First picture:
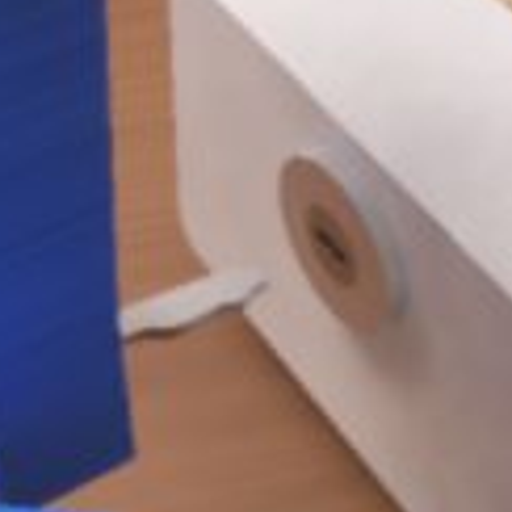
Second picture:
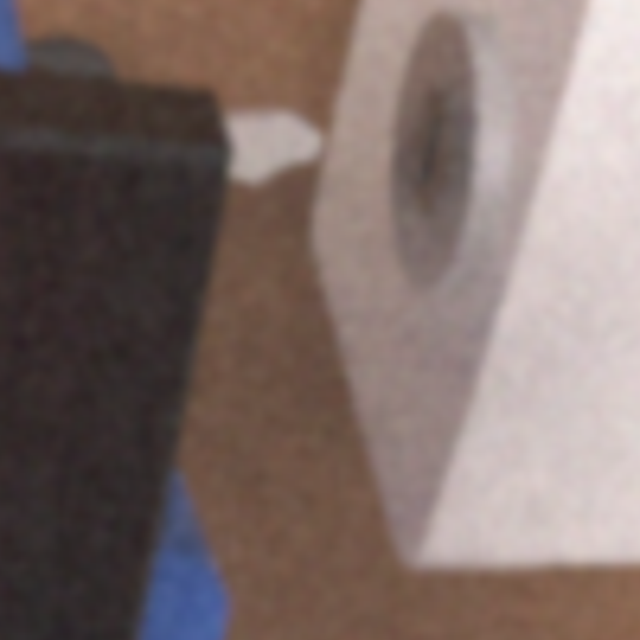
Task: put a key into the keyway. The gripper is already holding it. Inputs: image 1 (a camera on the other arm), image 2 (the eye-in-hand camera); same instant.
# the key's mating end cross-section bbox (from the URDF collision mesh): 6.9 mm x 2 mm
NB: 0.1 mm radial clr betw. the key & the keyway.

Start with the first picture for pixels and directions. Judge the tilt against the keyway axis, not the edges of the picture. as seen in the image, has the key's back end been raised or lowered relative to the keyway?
it's been raised.
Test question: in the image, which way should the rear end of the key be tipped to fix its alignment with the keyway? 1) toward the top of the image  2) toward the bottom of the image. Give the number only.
2
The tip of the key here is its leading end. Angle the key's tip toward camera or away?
toward
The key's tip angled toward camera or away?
away
